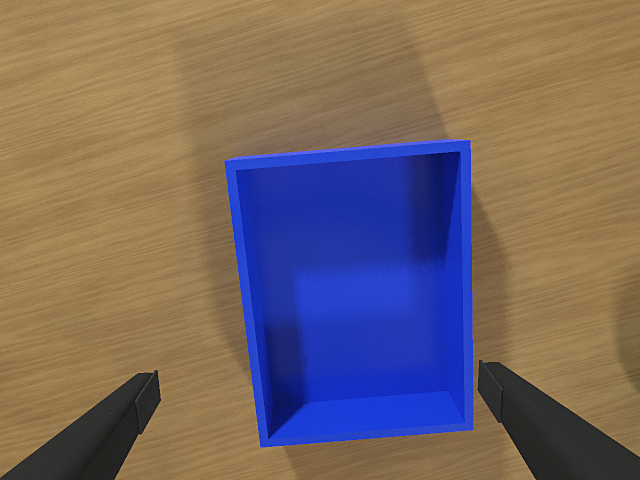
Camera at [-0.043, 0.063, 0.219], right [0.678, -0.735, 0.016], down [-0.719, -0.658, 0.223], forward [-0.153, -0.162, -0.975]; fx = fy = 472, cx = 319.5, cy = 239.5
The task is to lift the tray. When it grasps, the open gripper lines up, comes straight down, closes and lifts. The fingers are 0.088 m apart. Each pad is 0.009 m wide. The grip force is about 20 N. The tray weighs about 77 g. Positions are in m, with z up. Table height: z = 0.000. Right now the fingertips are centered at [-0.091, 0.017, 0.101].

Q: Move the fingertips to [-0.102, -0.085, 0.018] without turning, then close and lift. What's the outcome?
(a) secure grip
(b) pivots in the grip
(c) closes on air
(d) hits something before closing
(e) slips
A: c

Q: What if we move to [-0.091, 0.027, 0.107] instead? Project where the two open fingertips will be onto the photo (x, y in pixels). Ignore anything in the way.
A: [119, 374] and [460, 364]

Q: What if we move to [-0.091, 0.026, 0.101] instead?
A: [131, 363] and [454, 353]

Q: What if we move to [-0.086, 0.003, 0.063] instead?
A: [231, 343] and [477, 336]

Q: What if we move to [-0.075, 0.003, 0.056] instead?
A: [254, 315] and [492, 308]

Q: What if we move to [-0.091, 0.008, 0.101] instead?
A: [184, 404] and [499, 394]

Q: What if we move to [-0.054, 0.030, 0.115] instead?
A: [193, 272] and [578, 261]

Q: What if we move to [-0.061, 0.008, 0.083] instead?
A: [260, 304] and [548, 295]
